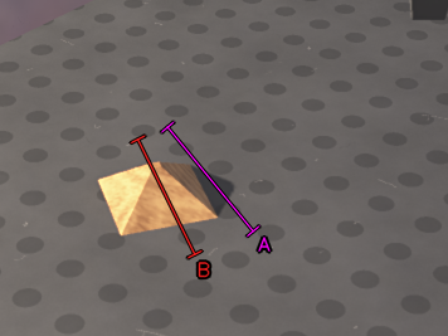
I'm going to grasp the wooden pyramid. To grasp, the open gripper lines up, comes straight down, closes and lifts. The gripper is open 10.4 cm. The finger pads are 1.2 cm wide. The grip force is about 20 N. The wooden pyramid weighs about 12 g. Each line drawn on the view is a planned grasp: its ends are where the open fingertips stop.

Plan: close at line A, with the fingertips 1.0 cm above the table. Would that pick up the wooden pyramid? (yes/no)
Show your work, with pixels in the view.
Open fingertips: (167, 127) and (253, 231)
Way in: clear.
Between the pads: nothing. They close 0.4 cm short of it.
Answer: no
